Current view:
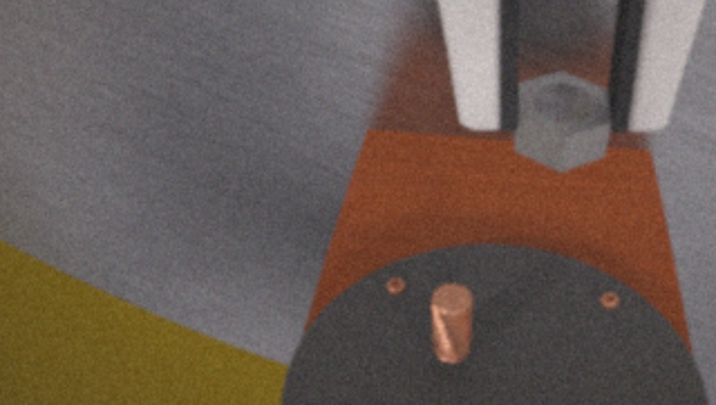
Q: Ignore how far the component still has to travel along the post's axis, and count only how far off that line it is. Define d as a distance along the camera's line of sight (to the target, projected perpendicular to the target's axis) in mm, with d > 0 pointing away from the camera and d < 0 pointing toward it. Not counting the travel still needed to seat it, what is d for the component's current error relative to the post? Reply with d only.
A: -4.5
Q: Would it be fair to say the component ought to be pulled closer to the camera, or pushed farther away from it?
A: pushed
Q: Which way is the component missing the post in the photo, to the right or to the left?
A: It's missing it to the right.
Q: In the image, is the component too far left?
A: No
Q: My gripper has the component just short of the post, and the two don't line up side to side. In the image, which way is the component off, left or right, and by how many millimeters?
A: Right, 15.5 mm
